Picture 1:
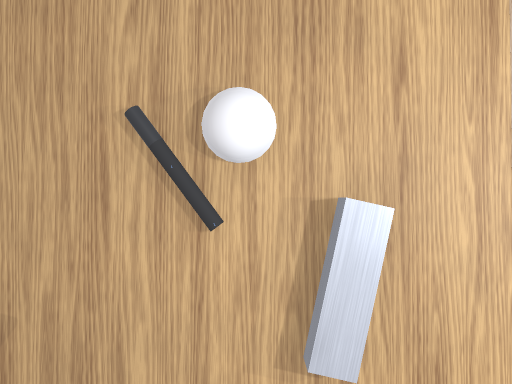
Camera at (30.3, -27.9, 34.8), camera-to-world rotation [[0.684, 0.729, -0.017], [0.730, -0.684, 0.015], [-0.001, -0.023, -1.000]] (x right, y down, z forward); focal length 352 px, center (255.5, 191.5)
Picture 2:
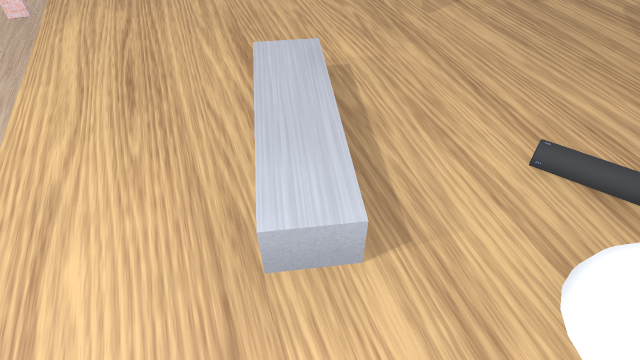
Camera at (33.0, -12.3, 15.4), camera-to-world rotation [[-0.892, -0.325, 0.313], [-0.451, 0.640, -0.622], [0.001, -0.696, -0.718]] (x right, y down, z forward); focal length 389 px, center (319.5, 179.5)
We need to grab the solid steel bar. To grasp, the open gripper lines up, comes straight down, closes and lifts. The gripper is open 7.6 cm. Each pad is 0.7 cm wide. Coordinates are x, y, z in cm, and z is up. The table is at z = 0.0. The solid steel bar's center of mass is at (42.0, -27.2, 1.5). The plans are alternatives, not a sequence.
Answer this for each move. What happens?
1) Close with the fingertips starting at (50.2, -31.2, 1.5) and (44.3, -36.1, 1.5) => It slips out as the fingers close.
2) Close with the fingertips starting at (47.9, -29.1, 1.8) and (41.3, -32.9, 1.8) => It swings in the fingers, since they grip too far from its center of mass.
